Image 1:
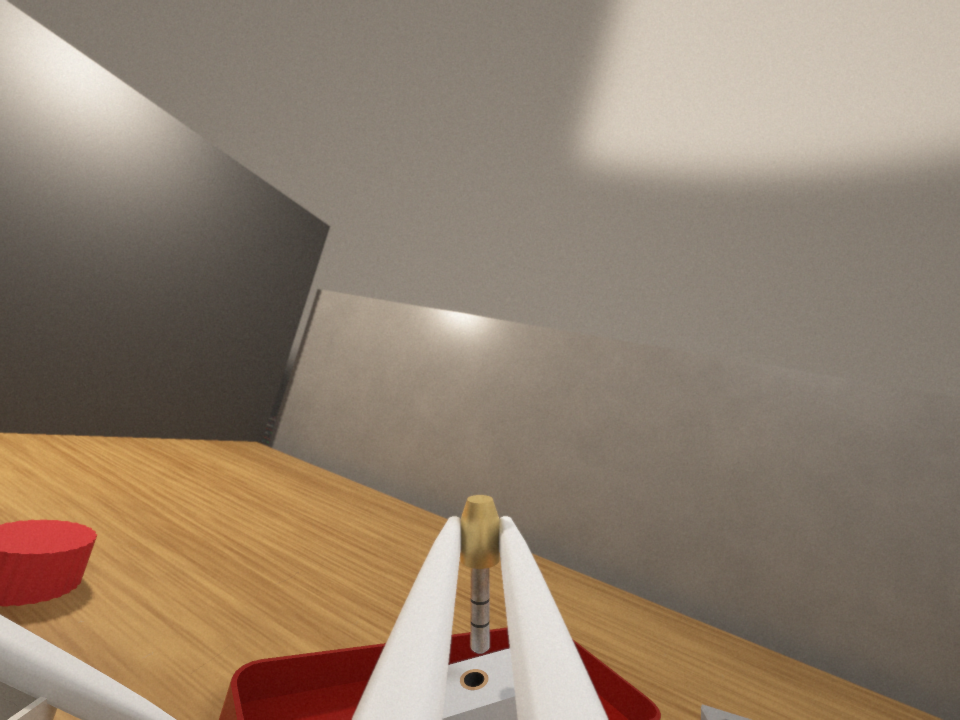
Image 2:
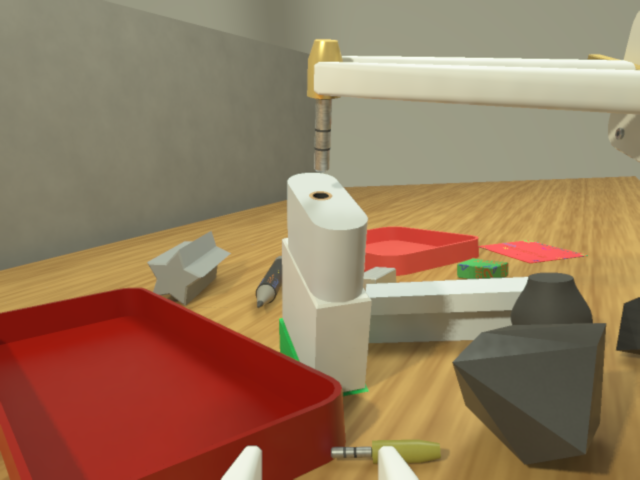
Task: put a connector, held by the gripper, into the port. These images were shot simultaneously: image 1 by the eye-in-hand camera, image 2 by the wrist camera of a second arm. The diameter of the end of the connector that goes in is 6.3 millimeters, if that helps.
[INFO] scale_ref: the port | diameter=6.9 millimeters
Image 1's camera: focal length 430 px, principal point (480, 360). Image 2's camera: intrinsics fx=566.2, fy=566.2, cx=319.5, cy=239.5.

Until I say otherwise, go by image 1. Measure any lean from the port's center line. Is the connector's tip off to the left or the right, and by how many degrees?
The left, 4°
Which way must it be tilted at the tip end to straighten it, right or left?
right
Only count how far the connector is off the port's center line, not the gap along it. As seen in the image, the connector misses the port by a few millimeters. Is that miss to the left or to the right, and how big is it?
To the right, 2.6 mm
